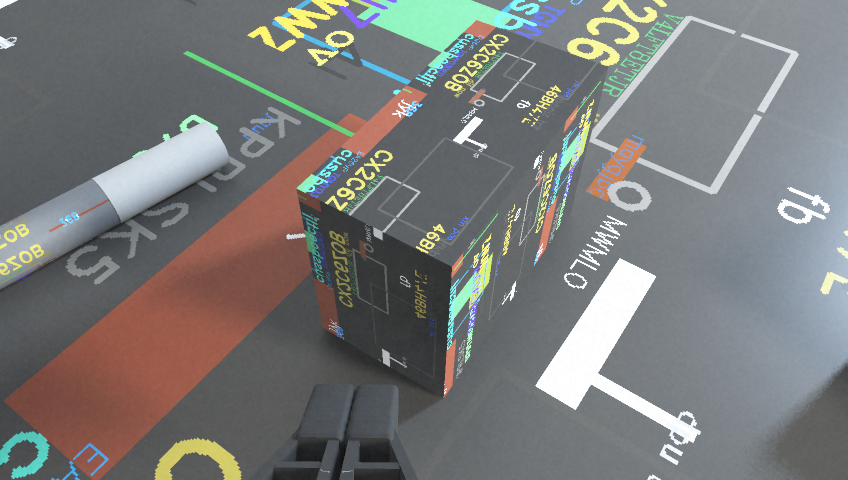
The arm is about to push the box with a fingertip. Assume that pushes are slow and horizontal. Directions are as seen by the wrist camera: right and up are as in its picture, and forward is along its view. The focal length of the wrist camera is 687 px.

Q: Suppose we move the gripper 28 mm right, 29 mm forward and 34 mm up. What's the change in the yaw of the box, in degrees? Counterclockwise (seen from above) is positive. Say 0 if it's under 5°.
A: 17
